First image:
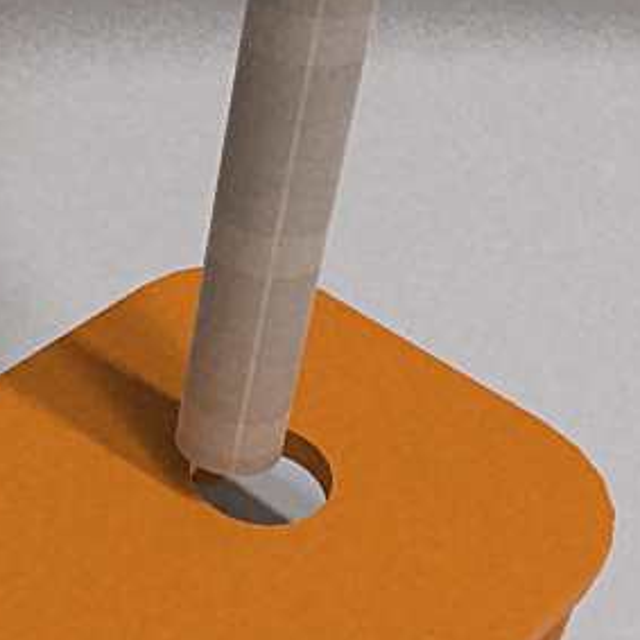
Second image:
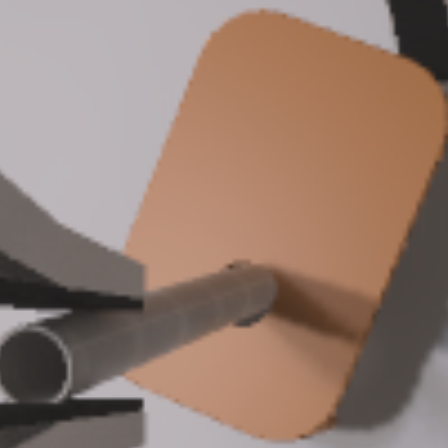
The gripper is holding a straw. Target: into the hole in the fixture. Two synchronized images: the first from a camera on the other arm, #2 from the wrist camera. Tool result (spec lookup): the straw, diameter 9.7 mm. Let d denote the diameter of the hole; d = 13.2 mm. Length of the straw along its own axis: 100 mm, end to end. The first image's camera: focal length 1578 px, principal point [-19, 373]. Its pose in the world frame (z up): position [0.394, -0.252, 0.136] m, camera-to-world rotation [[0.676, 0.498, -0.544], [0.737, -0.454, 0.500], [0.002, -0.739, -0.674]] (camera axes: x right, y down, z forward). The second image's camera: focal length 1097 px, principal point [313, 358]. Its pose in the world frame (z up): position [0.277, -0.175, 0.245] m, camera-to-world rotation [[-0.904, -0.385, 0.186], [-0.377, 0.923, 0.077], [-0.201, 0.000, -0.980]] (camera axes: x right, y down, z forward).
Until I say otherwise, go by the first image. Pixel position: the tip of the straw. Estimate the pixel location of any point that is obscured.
[228, 443]

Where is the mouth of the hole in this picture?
[260, 472]

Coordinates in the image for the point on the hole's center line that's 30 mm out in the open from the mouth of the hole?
[306, 212]

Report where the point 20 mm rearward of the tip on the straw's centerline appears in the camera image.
[263, 254]

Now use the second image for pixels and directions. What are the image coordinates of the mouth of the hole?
[242, 294]

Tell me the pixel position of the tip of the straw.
[253, 287]

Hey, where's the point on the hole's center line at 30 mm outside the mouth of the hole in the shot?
[197, 284]

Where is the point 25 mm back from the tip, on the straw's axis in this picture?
[218, 300]

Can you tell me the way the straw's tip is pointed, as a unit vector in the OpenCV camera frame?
[0.19, -0.15, 0.97]

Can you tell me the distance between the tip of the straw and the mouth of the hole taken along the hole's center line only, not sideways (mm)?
3.5 mm

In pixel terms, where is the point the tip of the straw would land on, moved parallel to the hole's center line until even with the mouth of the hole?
[257, 288]

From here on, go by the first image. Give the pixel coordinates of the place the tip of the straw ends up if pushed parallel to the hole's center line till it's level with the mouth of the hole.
[224, 469]

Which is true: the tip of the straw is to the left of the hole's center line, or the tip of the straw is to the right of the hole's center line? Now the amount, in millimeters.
left, 3.3 mm

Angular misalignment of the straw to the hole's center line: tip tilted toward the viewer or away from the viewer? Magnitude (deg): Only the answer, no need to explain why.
toward, 8.6 deg

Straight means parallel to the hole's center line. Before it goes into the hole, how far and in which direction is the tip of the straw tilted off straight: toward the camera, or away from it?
8.6° toward the camera

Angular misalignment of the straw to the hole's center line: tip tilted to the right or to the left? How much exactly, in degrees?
left, 1.5 deg
